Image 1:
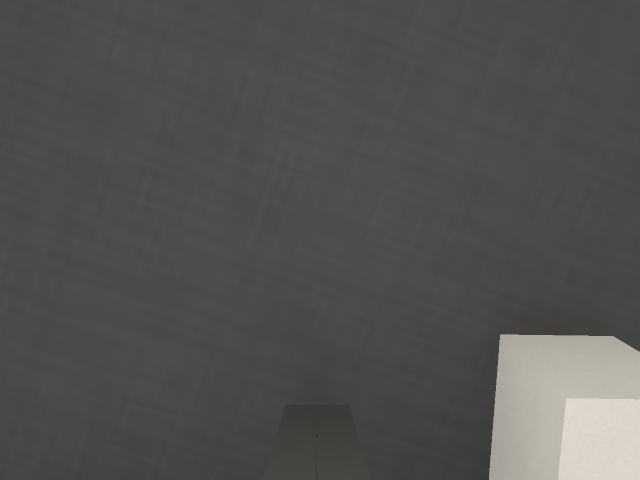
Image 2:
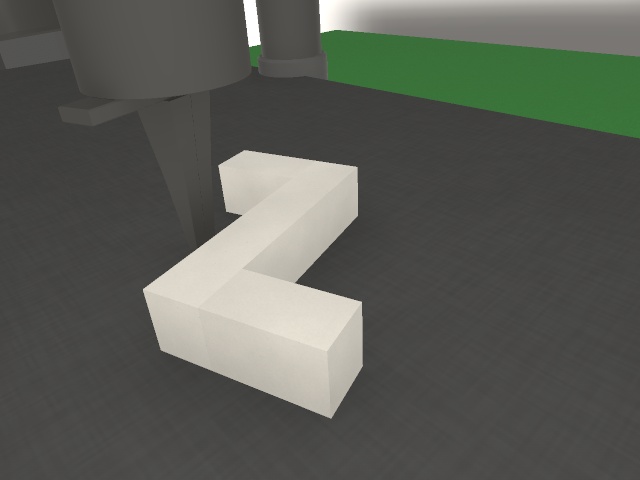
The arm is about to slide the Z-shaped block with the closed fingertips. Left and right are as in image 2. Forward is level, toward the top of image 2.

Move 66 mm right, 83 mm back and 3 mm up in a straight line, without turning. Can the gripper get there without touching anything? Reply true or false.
false
